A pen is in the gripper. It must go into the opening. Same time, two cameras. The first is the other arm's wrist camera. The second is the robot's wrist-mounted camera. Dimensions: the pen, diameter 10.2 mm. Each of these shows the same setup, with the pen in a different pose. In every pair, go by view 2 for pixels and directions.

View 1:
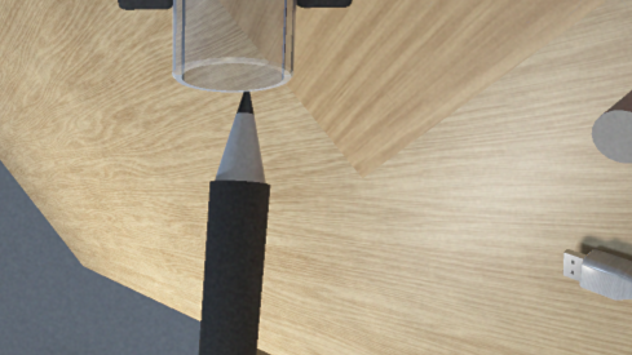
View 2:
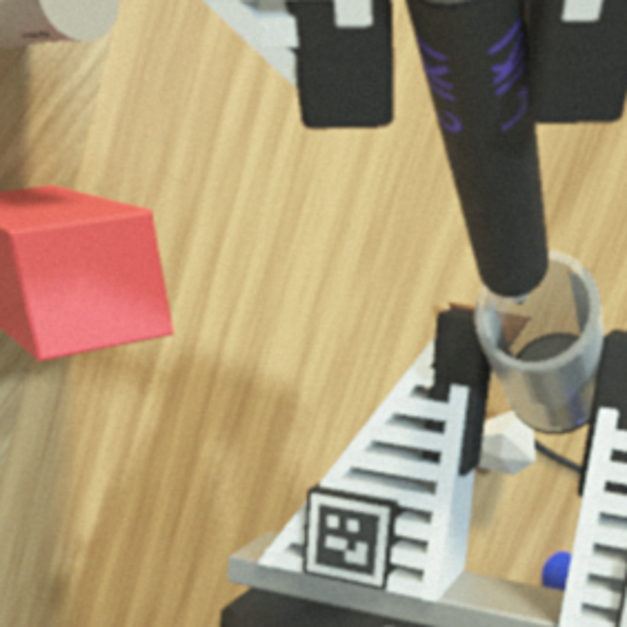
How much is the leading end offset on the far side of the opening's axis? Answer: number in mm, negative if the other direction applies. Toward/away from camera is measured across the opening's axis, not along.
1.4
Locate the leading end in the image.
(520, 301)
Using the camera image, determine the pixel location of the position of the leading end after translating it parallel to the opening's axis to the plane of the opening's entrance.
(521, 306)

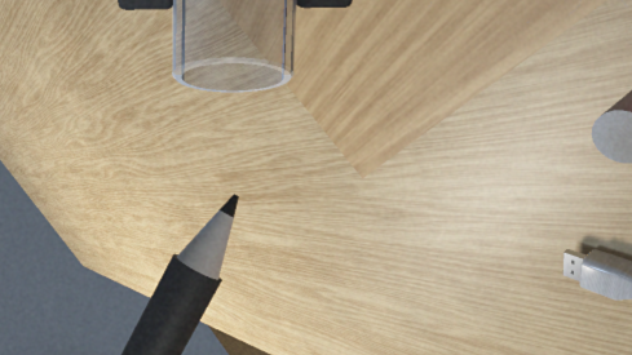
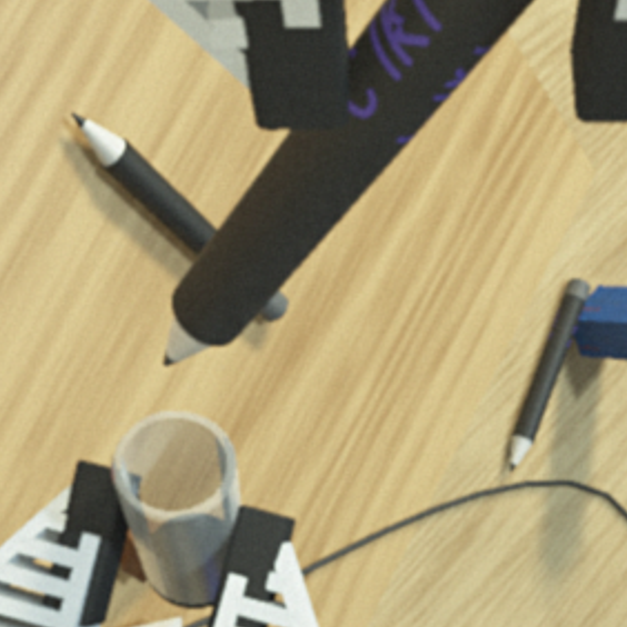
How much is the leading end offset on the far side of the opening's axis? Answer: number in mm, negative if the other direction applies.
6.3
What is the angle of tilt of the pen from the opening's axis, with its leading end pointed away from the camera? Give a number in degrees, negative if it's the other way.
8
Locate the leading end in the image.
(165, 363)
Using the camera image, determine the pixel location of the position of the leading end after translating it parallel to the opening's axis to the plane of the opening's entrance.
(178, 427)

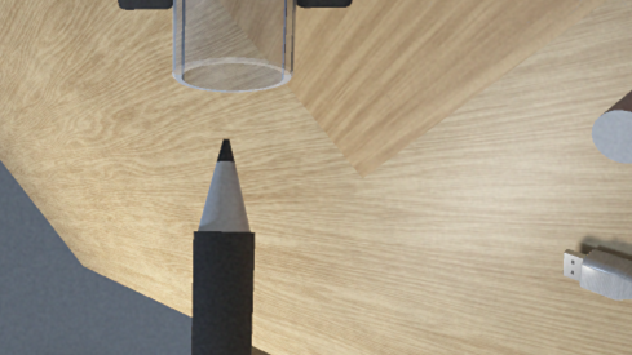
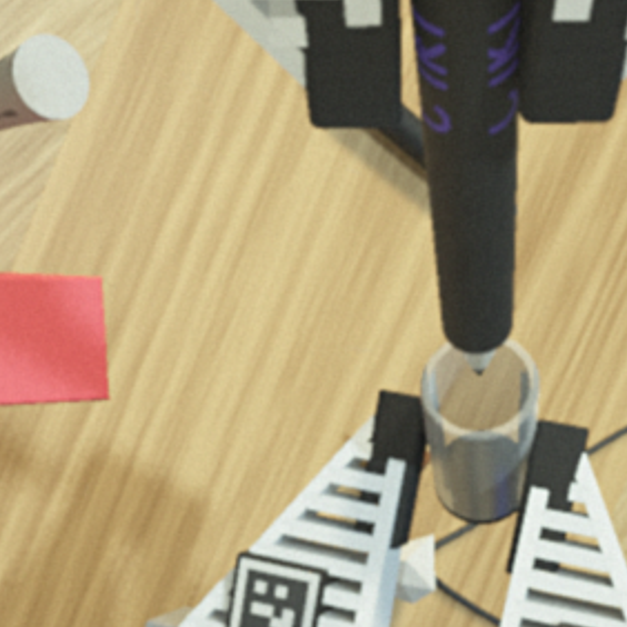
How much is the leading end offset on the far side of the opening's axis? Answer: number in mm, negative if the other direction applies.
-3.2
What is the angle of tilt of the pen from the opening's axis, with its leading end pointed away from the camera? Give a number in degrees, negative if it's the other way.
0
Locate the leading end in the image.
(479, 372)
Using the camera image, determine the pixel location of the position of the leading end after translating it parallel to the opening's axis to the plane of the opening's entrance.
(480, 402)
